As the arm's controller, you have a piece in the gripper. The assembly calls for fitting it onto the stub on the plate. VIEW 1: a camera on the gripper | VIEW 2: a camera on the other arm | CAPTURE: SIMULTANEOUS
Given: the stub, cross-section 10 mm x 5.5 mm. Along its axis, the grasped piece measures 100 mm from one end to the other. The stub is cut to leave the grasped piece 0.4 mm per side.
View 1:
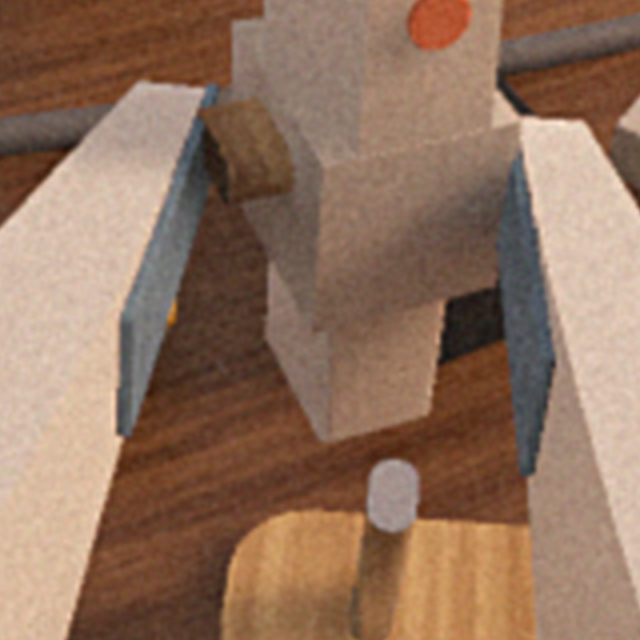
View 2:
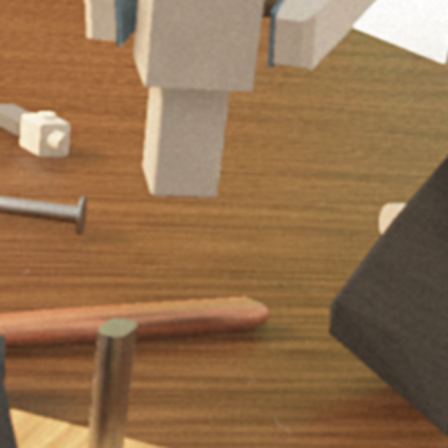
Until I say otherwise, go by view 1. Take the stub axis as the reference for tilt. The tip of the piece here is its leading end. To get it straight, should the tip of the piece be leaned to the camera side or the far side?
Lean it 5° to the far side.
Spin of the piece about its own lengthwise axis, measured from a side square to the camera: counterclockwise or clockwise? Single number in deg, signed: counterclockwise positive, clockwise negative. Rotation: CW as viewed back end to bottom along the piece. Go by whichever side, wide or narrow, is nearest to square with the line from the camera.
26
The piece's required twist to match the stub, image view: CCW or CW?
CW
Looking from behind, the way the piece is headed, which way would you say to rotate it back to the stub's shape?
Clockwise.
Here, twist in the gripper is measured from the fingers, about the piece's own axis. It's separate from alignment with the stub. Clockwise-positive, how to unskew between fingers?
+27°
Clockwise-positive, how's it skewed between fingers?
-27°
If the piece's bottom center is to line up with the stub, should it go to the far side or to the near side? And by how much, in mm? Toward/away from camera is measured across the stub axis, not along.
Far side, 5 mm
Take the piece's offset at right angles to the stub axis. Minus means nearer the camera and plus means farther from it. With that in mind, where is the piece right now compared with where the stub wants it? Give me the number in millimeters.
-5 mm
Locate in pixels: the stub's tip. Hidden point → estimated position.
(393, 495)
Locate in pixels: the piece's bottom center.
(345, 375)
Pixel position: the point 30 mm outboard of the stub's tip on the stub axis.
(421, 331)
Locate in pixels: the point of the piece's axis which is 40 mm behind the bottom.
(374, 40)
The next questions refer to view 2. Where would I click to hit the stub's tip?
(117, 327)
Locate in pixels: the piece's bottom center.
(178, 182)
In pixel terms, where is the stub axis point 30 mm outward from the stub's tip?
(133, 165)
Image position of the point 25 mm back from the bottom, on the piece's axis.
(194, 35)
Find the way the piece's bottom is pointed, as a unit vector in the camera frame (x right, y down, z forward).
[-0.05, 0.85, 0.52]
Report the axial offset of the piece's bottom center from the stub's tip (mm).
27 mm
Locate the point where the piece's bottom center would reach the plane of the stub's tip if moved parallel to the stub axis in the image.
(161, 328)
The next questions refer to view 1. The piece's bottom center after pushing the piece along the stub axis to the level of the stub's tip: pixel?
(328, 520)
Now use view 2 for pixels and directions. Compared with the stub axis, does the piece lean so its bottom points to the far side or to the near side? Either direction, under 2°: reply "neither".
Far side
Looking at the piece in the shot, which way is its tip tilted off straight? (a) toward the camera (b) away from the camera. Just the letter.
b
